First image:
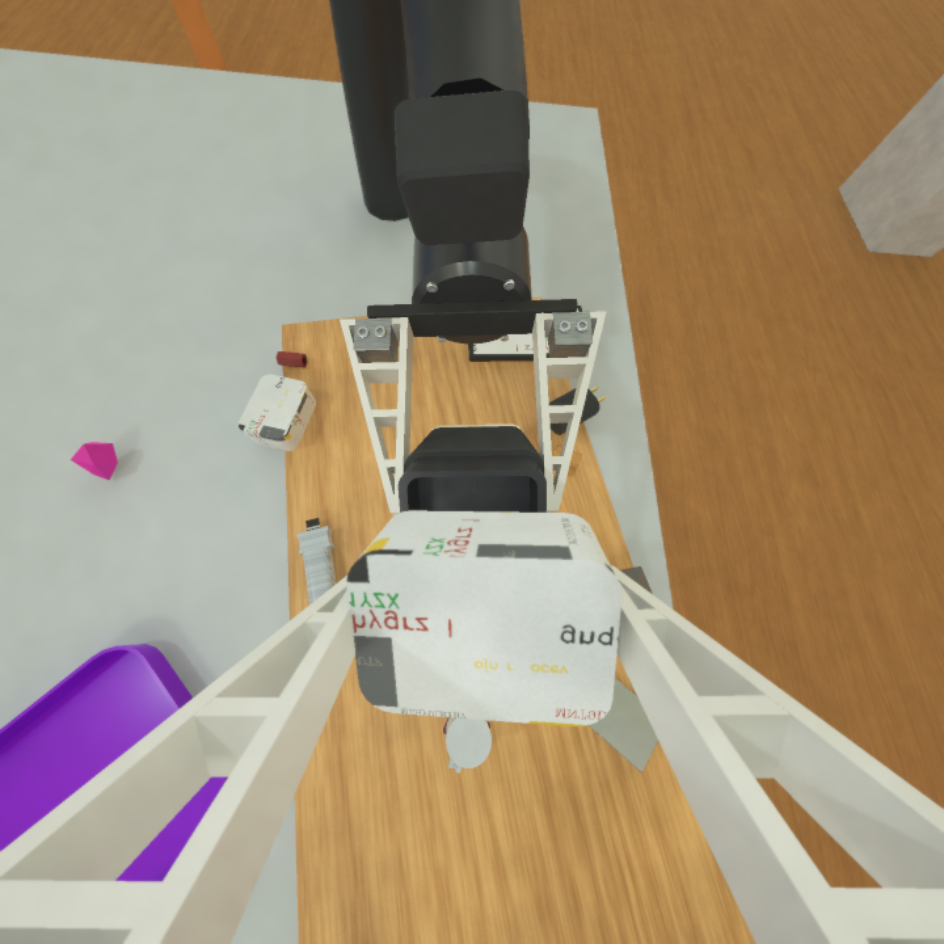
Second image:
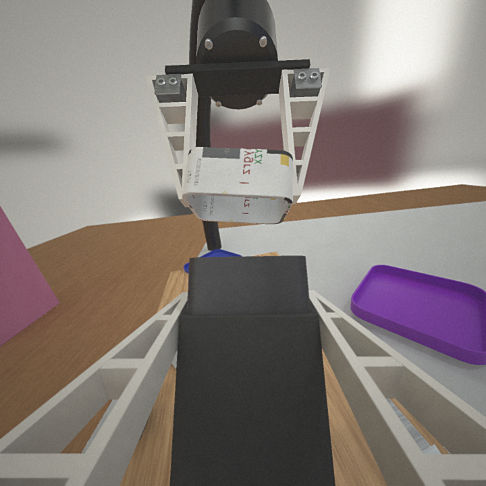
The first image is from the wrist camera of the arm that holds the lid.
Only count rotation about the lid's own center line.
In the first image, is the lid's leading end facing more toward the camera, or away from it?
away
